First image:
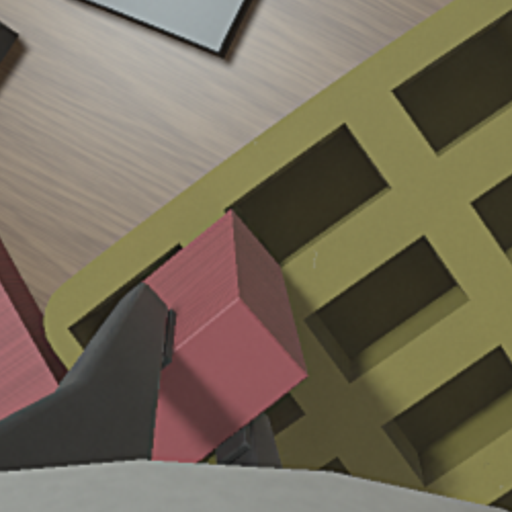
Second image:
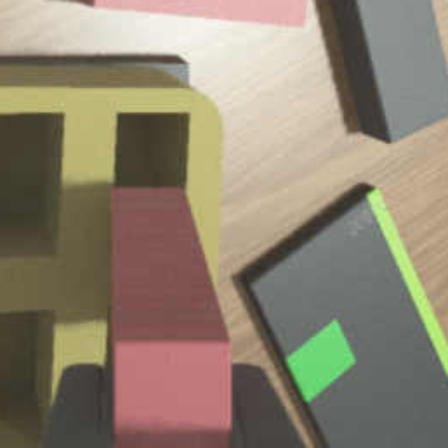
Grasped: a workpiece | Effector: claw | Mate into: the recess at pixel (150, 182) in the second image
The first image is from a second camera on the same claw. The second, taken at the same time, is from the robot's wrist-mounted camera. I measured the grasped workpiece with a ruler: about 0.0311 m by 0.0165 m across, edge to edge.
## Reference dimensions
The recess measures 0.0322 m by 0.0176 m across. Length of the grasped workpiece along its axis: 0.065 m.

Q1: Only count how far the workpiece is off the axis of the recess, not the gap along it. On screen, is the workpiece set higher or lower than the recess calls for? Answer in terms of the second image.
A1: lower

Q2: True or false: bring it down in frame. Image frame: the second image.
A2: False

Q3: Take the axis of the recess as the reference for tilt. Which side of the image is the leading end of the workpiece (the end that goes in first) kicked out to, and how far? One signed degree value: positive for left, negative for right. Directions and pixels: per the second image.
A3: -12°

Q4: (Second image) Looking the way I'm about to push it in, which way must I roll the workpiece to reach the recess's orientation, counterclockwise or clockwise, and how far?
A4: Clockwise, 3°.

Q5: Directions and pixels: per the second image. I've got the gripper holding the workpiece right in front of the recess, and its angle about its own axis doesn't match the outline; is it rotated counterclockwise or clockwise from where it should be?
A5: It's rotated 3° counterclockwise from where it should be.

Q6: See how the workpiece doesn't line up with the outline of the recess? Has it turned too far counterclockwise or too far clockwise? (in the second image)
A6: counterclockwise

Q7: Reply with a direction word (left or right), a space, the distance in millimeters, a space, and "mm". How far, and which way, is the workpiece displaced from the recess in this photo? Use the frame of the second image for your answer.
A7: left 2 mm
